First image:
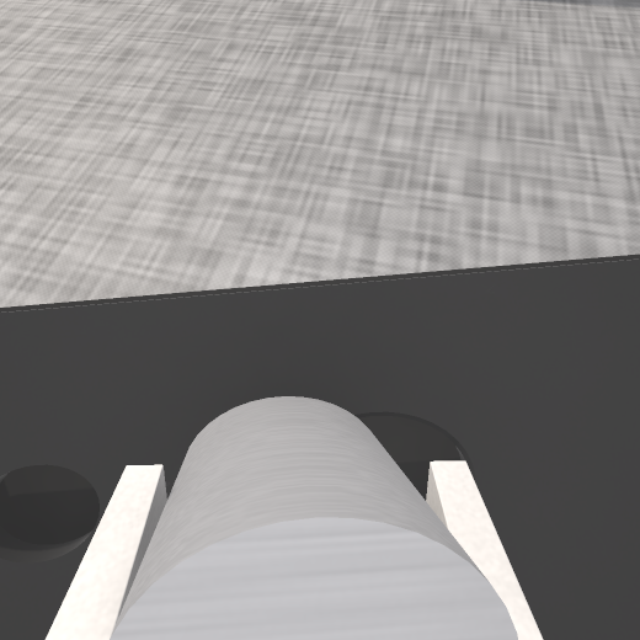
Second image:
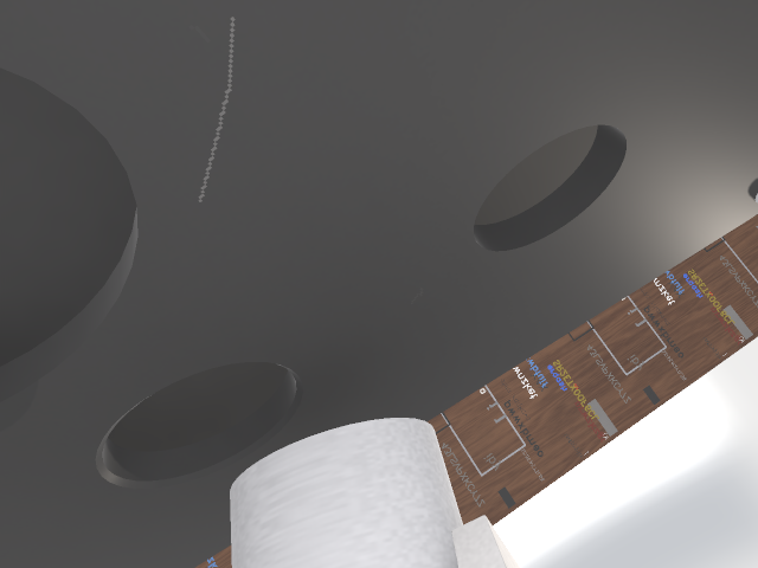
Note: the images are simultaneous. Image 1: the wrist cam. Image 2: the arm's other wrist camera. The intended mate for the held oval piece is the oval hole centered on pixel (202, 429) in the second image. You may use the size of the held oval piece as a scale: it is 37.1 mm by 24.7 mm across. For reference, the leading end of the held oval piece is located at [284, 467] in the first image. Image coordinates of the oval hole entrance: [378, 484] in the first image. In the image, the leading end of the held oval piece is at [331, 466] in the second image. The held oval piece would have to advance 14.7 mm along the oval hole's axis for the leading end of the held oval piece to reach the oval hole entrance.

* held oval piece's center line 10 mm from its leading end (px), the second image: [341, 527]
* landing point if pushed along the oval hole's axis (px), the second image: [311, 395]
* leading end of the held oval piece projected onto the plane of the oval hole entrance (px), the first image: [290, 443]

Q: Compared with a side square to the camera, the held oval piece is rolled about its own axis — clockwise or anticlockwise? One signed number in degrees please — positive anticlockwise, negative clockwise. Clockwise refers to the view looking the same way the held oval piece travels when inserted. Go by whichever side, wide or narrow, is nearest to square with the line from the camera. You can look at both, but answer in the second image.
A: 26

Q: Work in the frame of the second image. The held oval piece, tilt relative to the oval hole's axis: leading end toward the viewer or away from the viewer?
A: toward

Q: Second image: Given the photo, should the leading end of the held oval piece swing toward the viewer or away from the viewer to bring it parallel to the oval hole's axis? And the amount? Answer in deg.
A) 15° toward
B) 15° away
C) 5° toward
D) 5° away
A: D

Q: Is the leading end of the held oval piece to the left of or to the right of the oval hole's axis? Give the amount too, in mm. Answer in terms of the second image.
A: 20.1 mm right

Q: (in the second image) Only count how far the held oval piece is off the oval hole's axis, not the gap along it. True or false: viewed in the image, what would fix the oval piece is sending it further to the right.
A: False

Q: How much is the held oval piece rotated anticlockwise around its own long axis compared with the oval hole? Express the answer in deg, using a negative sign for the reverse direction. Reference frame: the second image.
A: -4

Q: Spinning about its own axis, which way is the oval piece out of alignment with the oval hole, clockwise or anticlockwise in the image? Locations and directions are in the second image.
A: It's out clockwise.

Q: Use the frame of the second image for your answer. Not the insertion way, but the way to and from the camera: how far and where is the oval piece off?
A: 2.3 mm too close to the camera

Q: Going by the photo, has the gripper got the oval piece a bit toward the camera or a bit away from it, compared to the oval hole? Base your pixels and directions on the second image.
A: A bit toward the camera, 2.3 mm.

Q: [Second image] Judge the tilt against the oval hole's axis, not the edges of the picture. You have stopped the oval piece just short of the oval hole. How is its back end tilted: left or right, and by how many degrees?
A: Left, 6°

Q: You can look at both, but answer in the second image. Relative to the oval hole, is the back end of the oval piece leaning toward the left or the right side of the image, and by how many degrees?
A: Toward the left side, 6 degrees

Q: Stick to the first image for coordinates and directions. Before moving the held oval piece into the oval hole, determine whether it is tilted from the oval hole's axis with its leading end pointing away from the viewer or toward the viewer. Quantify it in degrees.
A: 1° away
